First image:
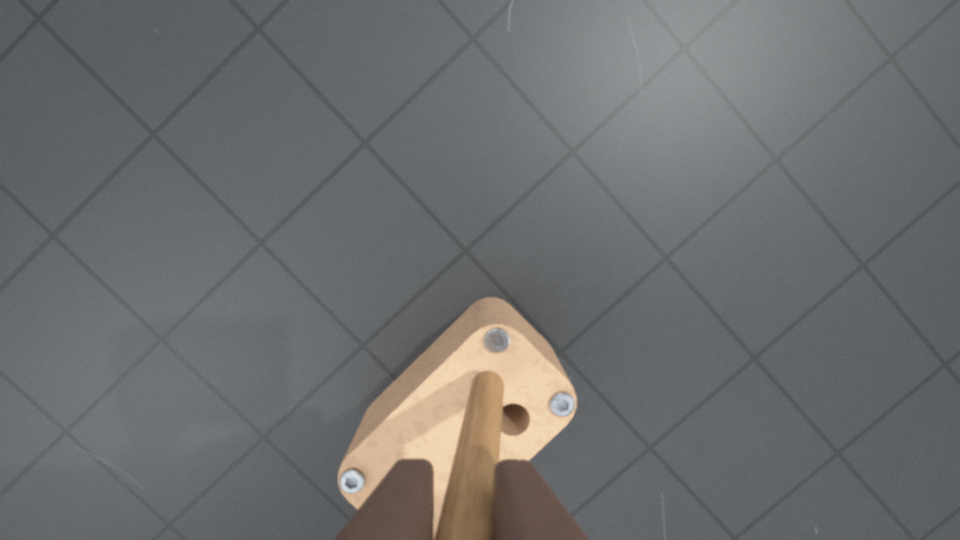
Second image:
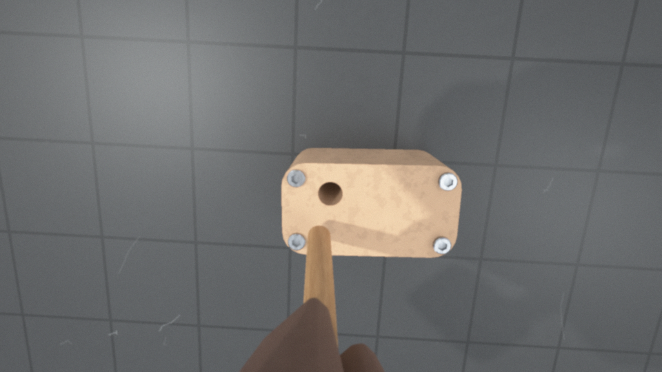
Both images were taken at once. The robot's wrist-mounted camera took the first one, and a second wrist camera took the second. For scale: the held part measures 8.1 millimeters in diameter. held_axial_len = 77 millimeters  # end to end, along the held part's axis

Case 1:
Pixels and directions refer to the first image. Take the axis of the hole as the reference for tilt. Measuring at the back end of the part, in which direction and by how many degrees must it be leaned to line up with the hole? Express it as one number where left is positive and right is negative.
-5°
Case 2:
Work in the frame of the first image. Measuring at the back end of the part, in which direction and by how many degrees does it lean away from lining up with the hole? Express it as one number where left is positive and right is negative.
+5°
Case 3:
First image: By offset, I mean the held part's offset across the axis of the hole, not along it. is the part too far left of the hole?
yes
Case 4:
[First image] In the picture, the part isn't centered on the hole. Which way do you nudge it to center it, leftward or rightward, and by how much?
Rightward, 5.0 mm
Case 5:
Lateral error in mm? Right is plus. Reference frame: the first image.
-5.0 mm
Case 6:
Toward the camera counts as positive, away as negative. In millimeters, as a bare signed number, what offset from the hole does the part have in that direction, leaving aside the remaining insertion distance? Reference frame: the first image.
13.0
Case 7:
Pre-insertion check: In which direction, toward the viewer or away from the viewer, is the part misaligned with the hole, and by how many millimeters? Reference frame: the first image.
Toward the viewer, 13.0 mm
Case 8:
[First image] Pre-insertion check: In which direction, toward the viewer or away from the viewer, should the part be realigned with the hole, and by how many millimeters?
Away from the viewer, 13.0 mm
